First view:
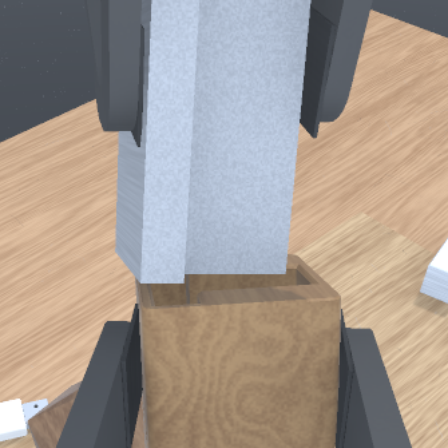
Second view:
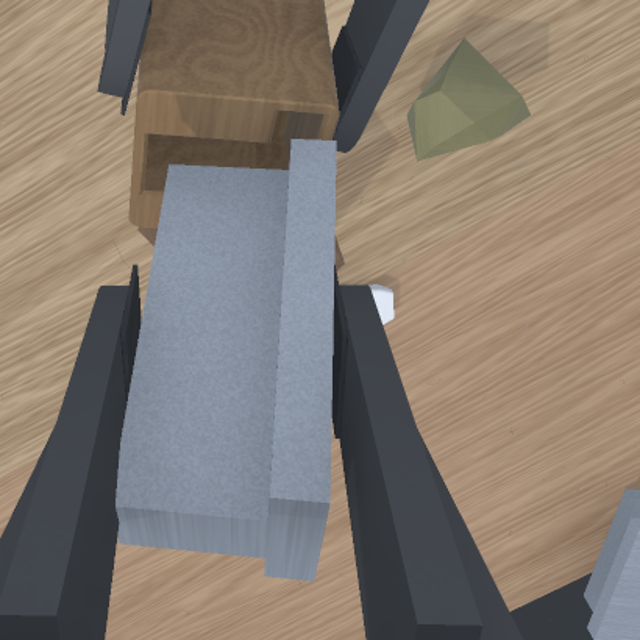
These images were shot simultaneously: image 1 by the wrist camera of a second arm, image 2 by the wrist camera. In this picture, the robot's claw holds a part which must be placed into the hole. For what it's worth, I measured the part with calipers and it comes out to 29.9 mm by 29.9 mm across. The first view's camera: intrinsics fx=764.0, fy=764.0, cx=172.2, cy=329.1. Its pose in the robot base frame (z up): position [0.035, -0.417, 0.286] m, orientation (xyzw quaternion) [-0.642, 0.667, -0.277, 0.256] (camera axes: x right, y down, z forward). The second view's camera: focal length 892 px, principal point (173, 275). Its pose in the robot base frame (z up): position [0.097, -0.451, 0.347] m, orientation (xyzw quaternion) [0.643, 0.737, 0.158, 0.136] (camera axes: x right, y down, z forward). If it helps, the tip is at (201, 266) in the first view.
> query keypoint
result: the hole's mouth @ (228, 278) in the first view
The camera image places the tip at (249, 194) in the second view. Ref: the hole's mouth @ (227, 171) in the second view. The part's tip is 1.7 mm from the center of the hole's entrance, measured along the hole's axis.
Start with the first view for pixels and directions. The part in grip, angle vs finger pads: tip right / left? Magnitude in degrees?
5° left
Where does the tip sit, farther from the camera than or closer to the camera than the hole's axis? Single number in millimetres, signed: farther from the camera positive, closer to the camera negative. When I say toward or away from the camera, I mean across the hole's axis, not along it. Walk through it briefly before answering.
The first view: tip at (201, 266), hole at (228, 278)
The second view: tip at (249, 194), hole at (227, 171)
Let g be the gap along the axis, d the offset away from the first view's camera, and s the offset to the right in the first view
s ≈ -5.2 mm
In the first view it looks 2.5 mm out along the axis: 0.97 g + 0.25 d = 2.5
In the second view it looks 4.4 mm out along the axis: 0.7 g + 0.68 d - 0.19 s = 4.4
Solving: g = 1.7 mm, d = 3.2 mm
Final answer: 3.2
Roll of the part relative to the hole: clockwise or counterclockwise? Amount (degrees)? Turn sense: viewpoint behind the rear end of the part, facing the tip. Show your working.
Across its tip, its midline runs from (126, 266) to (272, 266)
Matched to the hole, that would run from (125, 264) to (275, 268)
So it's rolled about 8° counterclockwise
Final answer: 8° counterclockwise
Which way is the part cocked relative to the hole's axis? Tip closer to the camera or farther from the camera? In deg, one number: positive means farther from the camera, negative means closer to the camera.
-2
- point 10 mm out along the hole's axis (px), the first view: (227, 227)
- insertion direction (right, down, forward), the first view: [0.04, 0.95, 0.32]
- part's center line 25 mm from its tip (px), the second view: (239, 301)
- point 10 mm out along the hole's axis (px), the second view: (227, 211)
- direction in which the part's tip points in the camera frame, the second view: [0.12, -0.79, 0.60]
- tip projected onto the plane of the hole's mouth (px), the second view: (249, 188)
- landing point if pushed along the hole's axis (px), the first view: (201, 274)
